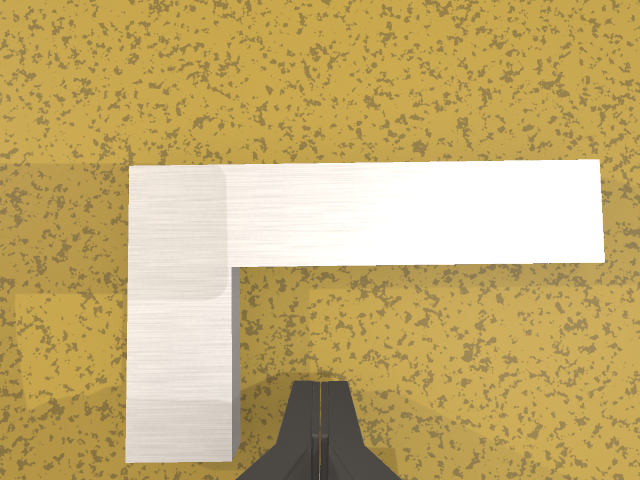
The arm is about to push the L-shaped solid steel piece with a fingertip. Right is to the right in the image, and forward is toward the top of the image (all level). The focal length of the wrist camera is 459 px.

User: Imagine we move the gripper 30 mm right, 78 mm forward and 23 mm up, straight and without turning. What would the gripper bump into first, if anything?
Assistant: Nothing

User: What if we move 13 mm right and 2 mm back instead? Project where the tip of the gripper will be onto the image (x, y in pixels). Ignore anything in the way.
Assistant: (377, 425)

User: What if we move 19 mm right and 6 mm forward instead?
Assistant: (402, 389)
